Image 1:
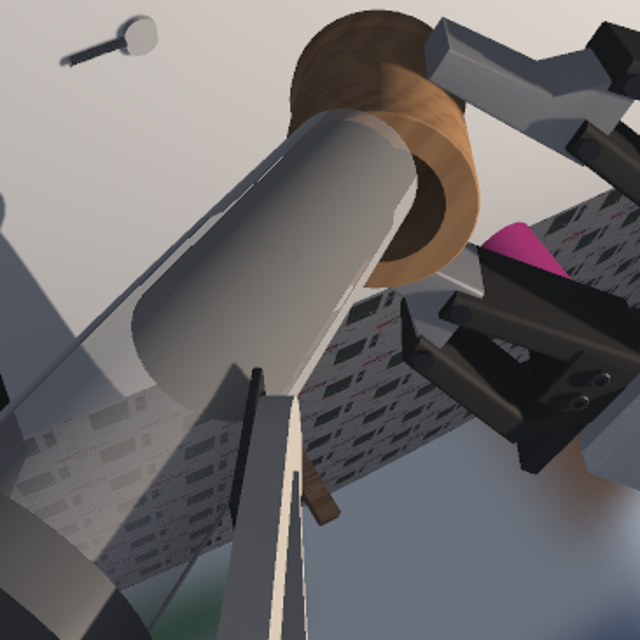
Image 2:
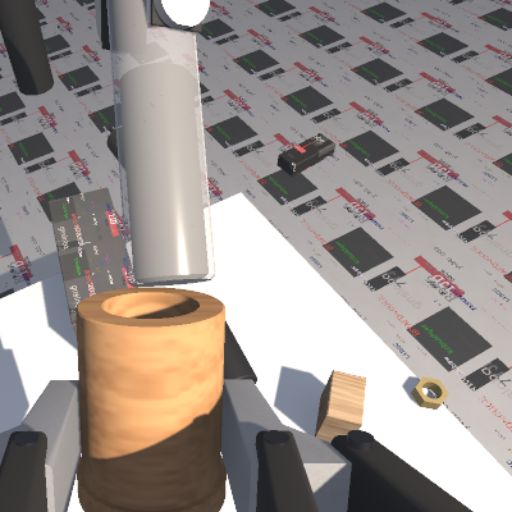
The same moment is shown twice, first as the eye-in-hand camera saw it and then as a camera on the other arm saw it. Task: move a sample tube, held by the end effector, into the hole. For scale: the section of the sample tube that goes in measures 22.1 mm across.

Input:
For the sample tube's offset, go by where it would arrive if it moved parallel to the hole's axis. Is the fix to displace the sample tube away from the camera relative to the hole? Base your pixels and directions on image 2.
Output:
No
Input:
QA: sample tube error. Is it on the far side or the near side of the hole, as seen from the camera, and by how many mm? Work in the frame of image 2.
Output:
Far side, 7.9 mm
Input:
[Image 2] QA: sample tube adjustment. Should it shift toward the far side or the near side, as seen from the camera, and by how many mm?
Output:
Near side, 7.9 mm
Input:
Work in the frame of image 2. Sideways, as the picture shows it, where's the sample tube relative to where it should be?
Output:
Too far right
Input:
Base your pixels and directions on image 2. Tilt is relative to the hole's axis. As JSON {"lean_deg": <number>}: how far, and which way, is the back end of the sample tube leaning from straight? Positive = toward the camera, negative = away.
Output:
{"lean_deg": -17}
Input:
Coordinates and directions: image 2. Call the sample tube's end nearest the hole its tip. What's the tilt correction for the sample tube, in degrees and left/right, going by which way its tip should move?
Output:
4° left
